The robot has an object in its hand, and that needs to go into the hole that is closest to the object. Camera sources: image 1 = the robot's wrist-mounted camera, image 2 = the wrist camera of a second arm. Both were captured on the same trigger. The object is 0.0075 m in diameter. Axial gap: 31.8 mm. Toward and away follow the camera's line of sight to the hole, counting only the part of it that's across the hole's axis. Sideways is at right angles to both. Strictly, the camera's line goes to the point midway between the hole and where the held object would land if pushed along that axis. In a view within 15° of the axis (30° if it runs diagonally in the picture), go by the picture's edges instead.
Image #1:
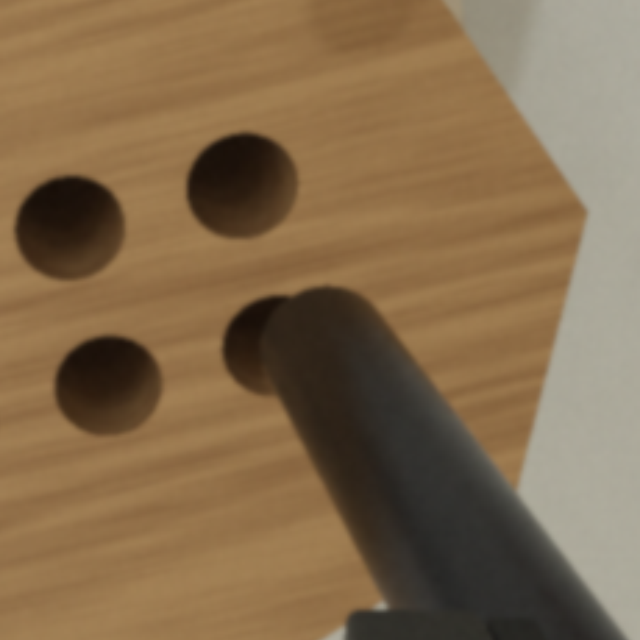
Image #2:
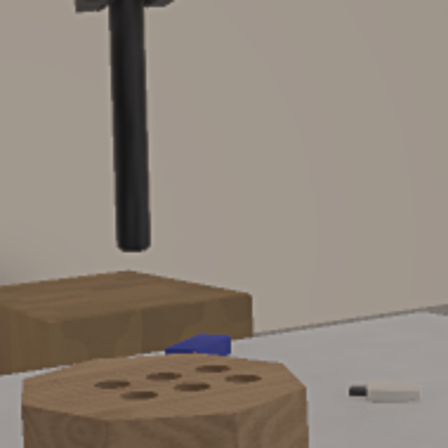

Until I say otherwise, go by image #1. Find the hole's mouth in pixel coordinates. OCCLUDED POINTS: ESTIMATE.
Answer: (242, 186)

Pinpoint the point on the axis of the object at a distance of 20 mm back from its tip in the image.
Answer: (402, 469)

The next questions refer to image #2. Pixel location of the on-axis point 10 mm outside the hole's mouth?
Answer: (136, 350)

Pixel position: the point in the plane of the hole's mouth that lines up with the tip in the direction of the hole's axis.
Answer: (142, 395)

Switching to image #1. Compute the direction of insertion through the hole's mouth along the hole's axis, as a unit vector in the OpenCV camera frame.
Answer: [0.01, -0.29, 0.96]

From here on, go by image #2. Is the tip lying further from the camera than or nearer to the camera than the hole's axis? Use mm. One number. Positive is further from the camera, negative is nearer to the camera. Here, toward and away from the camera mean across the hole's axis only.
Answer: 0.2

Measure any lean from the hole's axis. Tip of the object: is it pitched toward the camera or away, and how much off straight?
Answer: Away, 3°

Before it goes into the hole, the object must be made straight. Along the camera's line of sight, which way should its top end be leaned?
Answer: Away from the camera

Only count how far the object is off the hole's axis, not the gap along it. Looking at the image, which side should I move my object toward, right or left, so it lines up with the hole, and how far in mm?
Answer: Left, 0.8 mm

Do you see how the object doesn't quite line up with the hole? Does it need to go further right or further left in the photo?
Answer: It needs to go further left.

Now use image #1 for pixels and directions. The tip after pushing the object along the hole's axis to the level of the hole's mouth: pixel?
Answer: (230, 187)

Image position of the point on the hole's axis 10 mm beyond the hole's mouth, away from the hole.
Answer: (267, 228)

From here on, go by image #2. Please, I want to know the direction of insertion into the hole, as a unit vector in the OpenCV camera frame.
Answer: [0.07, 0.99, 0.09]

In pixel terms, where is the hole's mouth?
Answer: (139, 395)

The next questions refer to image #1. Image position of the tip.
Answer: (321, 342)

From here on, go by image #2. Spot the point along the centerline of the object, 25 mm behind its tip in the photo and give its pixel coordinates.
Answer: (130, 133)

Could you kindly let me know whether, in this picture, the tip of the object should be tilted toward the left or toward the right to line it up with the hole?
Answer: The tip should be tilted toward the right.

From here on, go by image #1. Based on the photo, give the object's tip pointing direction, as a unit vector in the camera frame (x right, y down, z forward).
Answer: [0.03, -0.24, 0.97]

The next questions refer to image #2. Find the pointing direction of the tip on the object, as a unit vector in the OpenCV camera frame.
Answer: [0.05, 0.99, 0.14]

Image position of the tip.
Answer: (133, 250)
